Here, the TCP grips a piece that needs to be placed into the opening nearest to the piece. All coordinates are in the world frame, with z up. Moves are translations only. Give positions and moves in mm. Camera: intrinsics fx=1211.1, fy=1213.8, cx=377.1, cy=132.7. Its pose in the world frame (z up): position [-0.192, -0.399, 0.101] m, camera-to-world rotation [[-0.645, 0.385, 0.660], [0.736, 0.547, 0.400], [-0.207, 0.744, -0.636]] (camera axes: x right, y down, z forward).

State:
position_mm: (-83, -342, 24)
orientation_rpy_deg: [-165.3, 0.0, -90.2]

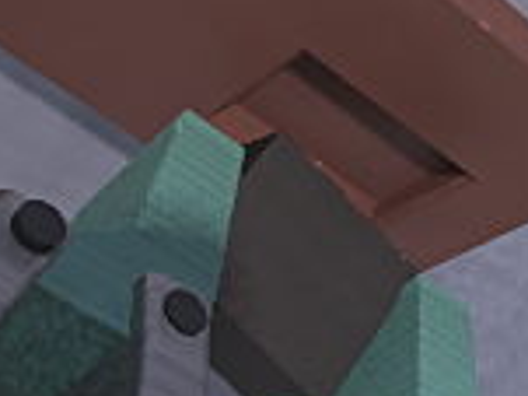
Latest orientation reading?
[-165.3, 0.0, -90.2]

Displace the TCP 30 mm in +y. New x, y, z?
(-83, -312, 24)

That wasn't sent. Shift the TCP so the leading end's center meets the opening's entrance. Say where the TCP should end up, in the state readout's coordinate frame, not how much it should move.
(-86, -343, 16)
